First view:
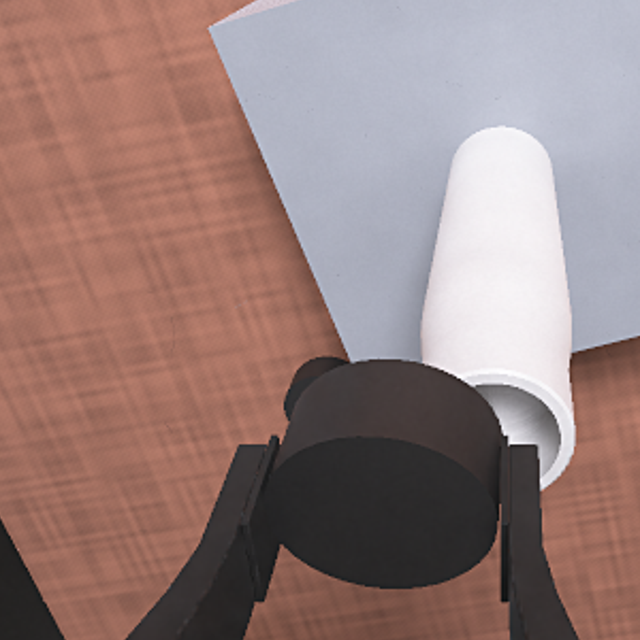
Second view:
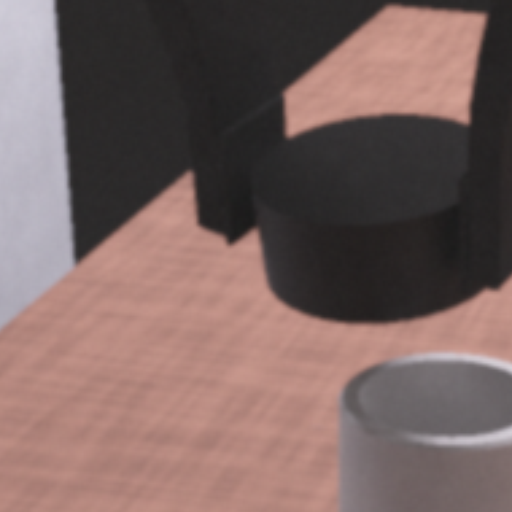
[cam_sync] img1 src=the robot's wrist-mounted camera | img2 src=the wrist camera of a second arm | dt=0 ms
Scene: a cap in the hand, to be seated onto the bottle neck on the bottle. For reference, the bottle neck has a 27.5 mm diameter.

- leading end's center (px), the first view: (397, 435)
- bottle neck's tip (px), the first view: (493, 440)
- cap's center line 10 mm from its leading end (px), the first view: (385, 493)
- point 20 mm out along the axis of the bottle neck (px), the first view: (490, 533)
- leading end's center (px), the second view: (387, 263)
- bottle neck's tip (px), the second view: (448, 396)
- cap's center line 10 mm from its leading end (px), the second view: (378, 193)
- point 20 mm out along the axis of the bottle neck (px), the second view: (452, 245)
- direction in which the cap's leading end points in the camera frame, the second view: [0.07, 0.82, 0.56]
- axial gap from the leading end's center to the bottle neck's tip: 11.6 mm
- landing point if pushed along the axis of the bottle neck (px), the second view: (386, 345)
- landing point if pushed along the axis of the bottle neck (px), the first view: (407, 388)
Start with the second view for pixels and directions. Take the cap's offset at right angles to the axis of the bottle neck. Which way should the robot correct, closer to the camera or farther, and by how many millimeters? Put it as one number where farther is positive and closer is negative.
-15.3 mm
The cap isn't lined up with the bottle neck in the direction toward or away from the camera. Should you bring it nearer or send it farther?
Nearer
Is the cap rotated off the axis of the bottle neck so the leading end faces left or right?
right
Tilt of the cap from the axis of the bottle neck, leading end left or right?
right
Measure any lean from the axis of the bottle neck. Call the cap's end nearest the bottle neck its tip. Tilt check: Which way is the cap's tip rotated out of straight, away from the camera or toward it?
The tip is rotated 8° away from the camera.
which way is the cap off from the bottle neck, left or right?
left
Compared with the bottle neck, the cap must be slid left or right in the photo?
Right
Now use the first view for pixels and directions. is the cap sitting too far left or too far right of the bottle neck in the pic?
too far left
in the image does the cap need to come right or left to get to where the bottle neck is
right
